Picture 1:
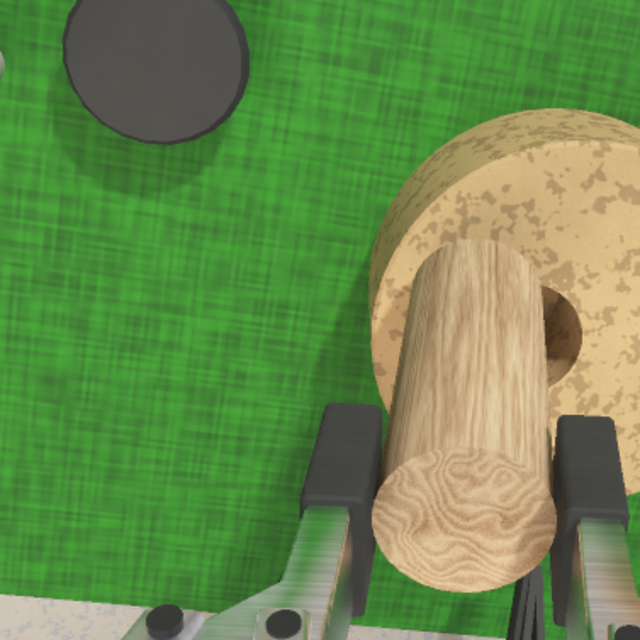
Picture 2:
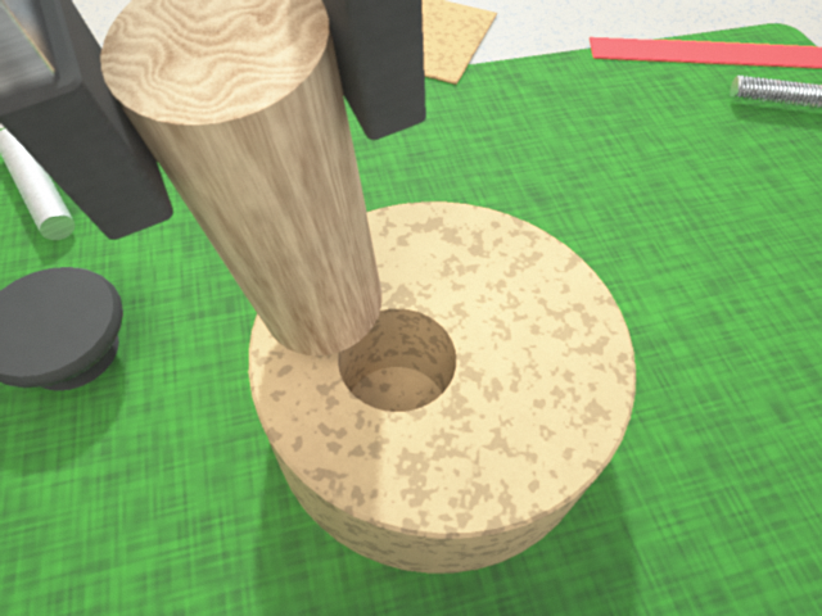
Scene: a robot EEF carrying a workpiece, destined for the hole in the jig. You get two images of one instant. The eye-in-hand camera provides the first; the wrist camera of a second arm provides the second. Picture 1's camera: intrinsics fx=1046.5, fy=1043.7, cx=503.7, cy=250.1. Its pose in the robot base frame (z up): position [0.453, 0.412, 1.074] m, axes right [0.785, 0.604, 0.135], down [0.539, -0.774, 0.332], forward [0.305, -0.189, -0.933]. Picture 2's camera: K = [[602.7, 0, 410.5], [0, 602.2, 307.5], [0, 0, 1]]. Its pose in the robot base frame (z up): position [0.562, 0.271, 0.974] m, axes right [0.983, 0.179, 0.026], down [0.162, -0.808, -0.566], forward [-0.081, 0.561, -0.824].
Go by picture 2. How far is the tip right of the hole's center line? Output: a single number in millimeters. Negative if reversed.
-18.0
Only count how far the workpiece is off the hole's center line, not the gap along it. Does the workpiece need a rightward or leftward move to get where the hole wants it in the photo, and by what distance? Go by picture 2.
Rightward, 18.0 mm
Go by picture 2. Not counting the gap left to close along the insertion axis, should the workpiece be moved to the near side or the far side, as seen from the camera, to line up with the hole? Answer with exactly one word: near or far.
near
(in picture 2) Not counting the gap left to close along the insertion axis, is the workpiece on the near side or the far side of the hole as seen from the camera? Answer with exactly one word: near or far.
far
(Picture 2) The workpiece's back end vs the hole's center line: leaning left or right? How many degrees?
Left, 5°
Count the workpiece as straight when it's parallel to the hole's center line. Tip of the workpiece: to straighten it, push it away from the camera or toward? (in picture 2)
Toward
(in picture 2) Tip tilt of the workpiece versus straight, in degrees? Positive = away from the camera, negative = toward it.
+8°
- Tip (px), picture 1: (476, 297)
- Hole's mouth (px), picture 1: (522, 340)
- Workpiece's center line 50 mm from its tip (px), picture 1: (469, 421)
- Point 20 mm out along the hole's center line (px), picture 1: (535, 375)
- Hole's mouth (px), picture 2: (397, 357)
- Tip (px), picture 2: (321, 299)
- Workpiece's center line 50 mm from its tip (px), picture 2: (270, 172)
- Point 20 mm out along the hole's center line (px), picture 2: (398, 314)
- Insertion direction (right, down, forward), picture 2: [-0.03, 0.57, 0.82]
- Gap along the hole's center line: 12.2 mm
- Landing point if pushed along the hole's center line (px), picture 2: (326, 325)
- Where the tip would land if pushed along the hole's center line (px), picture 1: (470, 278)
